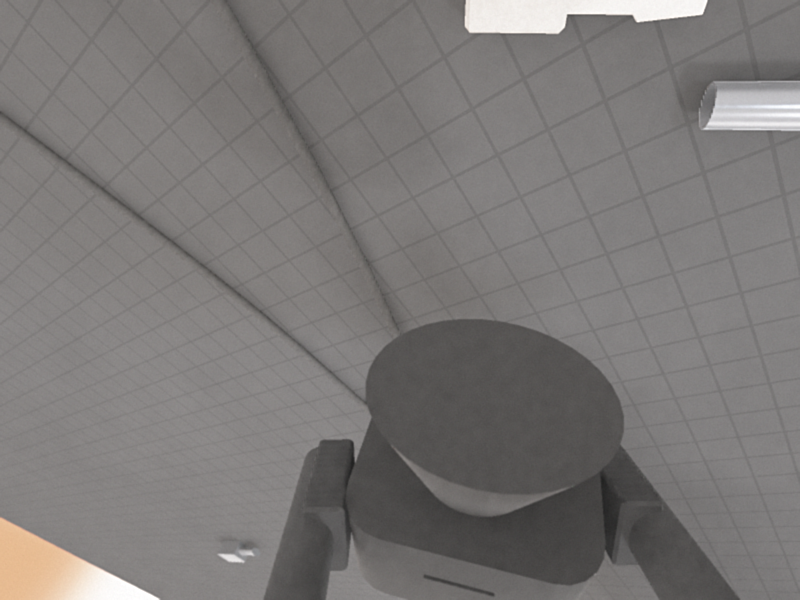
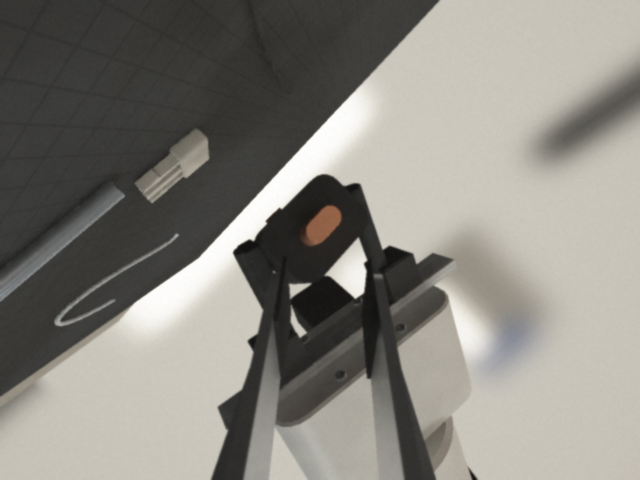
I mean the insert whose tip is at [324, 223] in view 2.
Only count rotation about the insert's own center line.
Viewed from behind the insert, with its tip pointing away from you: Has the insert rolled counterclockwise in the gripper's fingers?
no

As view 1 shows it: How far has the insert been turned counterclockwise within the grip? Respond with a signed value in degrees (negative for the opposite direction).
-15

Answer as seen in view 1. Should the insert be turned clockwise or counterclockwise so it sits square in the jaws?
counterclockwise

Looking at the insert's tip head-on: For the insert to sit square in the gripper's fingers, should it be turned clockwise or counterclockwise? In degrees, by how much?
clockwise, 15 degrees
